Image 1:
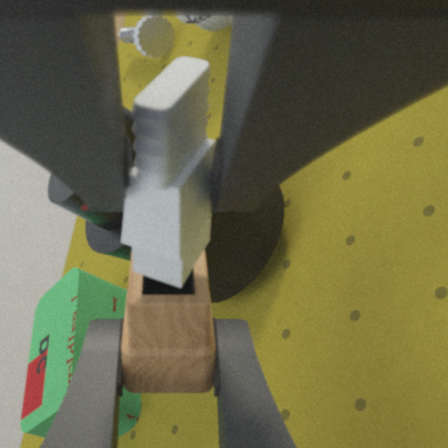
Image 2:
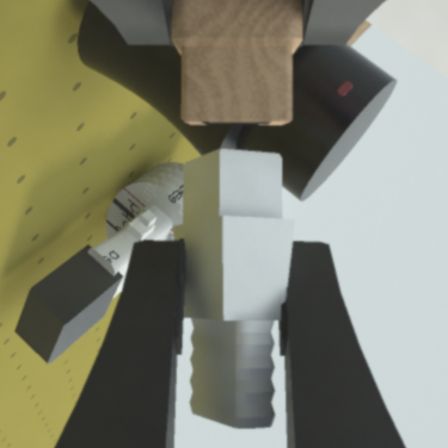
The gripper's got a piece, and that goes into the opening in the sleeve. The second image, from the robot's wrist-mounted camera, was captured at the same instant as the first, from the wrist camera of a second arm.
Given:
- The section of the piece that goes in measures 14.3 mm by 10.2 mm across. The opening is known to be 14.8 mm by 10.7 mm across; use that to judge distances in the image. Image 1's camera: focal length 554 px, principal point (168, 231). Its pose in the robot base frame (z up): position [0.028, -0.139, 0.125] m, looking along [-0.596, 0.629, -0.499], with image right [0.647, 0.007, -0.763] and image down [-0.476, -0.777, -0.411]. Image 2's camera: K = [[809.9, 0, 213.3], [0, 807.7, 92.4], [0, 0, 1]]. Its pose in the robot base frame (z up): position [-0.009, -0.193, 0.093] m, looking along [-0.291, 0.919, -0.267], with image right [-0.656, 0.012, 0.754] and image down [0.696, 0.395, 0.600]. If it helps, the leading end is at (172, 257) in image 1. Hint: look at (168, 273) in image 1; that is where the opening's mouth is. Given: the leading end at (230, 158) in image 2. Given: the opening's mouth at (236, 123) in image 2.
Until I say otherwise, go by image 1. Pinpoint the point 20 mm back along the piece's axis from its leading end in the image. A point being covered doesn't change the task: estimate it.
(172, 176)

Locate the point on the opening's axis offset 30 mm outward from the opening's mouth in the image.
(168, 138)

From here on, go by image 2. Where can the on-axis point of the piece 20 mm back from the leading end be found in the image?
(230, 289)

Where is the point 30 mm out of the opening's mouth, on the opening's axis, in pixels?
(235, 314)

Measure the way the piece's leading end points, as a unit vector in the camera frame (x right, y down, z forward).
[0.01, -0.97, 0.25]

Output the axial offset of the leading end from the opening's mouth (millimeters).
6

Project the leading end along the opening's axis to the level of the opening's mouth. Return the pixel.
(231, 122)

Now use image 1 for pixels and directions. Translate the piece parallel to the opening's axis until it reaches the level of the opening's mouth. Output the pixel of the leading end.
(172, 279)

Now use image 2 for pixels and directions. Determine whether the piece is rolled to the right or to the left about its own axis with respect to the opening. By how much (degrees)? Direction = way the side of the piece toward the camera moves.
25.0 degrees right

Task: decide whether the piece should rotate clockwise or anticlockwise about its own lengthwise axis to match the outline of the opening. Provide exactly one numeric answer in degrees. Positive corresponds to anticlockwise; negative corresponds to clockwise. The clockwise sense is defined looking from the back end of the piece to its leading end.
+25.0

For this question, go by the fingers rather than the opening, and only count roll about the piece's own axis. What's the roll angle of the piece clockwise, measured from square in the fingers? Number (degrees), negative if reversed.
+25.0

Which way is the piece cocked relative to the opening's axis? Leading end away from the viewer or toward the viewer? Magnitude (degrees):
10.6 degrees away

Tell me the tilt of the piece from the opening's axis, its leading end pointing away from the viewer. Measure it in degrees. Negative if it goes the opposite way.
+10.6

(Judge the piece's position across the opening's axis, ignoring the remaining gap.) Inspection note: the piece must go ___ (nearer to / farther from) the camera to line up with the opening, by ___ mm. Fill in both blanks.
Farther from, 2 mm

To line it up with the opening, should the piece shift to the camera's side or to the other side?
the other side
